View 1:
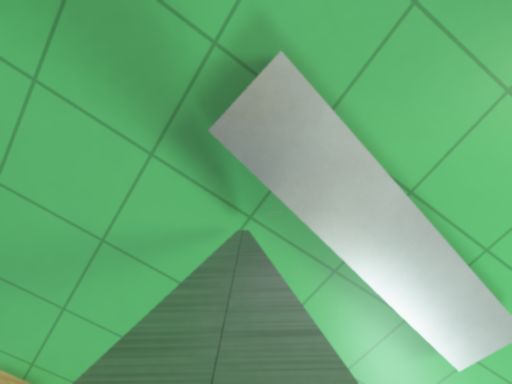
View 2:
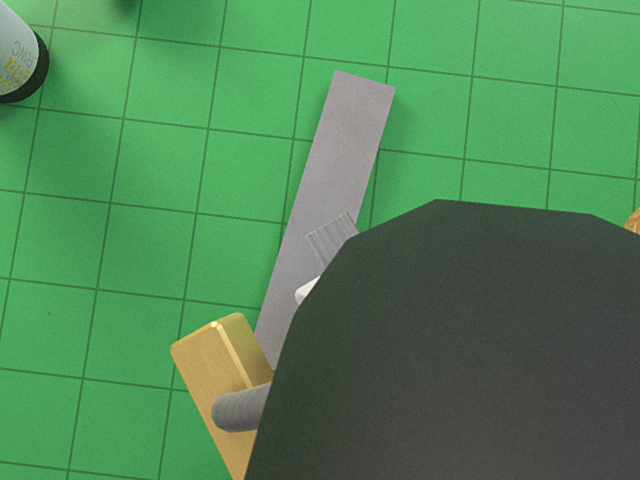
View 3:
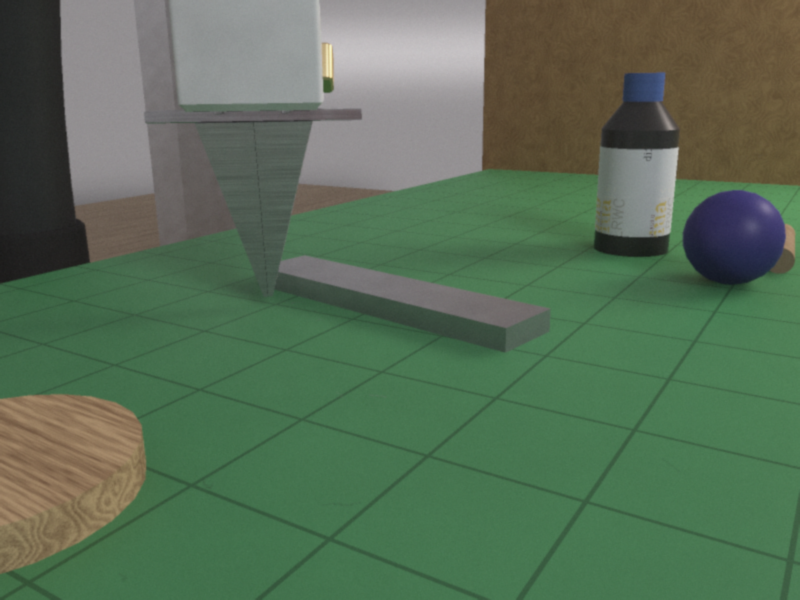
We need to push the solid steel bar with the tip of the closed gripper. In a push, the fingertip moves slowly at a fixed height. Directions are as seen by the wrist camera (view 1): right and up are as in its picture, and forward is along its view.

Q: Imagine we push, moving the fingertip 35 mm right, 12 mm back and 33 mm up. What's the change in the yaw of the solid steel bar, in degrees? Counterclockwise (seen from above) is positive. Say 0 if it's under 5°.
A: -14

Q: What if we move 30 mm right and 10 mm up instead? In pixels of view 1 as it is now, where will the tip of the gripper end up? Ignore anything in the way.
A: (304, 213)

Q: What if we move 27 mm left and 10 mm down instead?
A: (187, 252)
